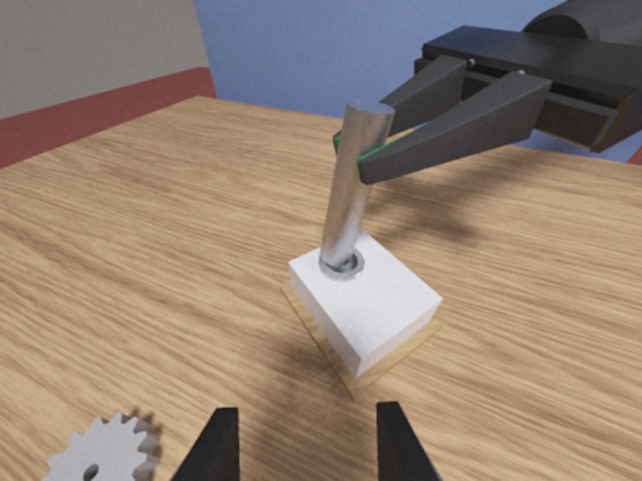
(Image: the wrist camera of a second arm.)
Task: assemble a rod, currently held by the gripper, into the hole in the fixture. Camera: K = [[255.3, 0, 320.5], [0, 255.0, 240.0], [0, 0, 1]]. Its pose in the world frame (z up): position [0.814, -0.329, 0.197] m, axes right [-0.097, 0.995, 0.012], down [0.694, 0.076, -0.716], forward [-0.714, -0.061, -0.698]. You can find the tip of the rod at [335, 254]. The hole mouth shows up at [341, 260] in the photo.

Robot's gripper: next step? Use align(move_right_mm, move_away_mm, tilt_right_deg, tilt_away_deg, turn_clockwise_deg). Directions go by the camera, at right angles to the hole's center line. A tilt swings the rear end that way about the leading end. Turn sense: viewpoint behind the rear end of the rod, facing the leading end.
align(5.2, -4.2, -6, -4, 0)
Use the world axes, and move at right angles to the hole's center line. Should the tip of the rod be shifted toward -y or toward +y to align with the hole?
+y
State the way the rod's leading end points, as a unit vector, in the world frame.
[0.06, -0.11, -0.99]
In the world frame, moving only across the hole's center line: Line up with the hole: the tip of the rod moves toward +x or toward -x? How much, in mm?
+x, 4 mm
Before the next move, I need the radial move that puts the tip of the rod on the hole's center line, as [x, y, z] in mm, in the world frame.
[4.3, 5.1, 0.0]
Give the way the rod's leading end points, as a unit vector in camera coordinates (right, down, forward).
[-0.13, 0.75, 0.65]
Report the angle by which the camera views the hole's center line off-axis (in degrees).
41.6 degrees
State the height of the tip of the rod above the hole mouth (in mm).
2 mm
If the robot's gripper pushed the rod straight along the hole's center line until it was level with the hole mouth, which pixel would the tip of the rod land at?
[335, 255]
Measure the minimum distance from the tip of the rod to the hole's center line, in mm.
7 mm
